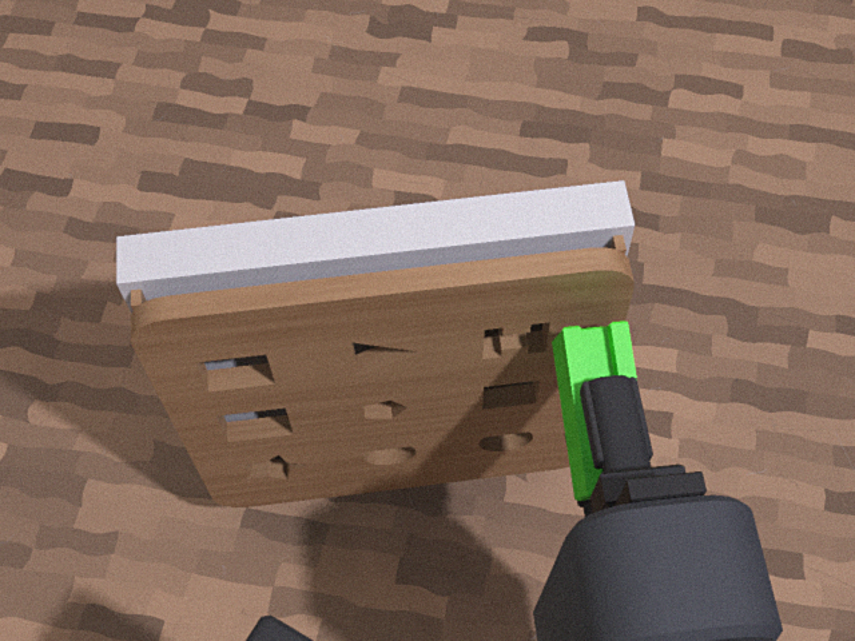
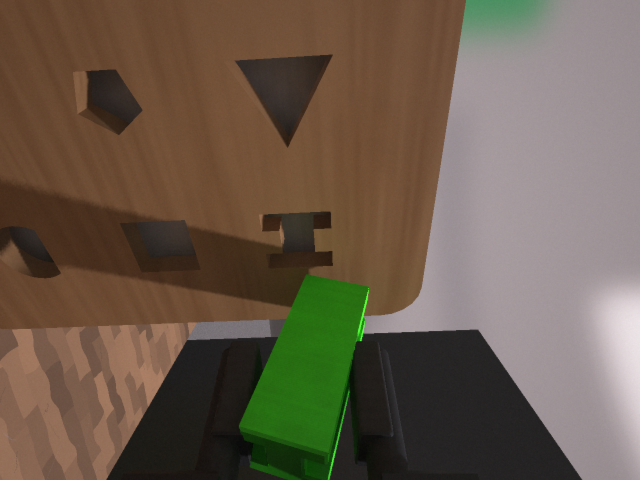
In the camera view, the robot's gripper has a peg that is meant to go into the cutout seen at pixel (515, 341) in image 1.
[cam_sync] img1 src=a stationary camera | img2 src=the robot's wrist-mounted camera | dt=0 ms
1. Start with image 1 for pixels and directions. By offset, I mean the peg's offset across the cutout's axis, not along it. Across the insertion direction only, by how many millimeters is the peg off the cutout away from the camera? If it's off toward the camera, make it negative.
-7.6 mm
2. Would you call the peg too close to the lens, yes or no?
Yes
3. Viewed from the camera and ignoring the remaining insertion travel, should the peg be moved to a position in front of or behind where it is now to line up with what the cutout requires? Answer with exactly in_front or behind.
behind
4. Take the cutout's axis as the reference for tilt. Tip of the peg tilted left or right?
Right
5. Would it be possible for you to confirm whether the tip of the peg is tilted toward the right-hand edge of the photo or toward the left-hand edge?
It is tilted toward the right-hand edge.
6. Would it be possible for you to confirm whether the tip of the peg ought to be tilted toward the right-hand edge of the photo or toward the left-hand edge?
It ought to be tilted toward the left-hand edge.
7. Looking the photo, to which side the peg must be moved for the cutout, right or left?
Left
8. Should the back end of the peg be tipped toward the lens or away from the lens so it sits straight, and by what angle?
Toward the lens, 16°
